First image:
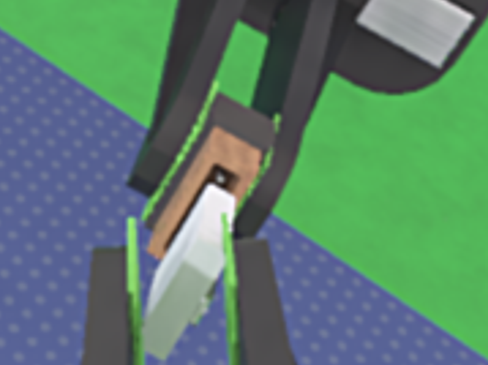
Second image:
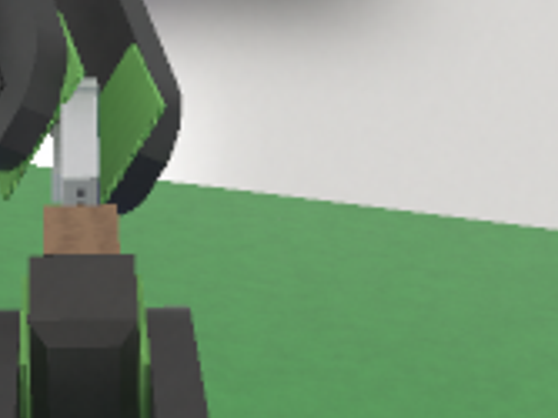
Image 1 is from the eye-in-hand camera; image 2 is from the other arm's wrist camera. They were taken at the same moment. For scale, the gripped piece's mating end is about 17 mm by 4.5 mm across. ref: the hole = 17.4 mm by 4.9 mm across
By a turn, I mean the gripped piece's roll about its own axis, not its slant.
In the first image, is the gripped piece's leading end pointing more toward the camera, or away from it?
away
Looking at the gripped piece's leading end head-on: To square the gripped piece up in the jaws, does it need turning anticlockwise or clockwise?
clockwise
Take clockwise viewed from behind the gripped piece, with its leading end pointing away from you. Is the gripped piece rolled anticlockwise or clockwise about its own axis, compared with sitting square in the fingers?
clockwise
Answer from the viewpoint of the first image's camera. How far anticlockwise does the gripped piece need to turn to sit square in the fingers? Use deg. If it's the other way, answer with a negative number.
31.7
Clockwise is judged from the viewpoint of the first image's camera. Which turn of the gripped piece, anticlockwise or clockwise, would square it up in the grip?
anticlockwise
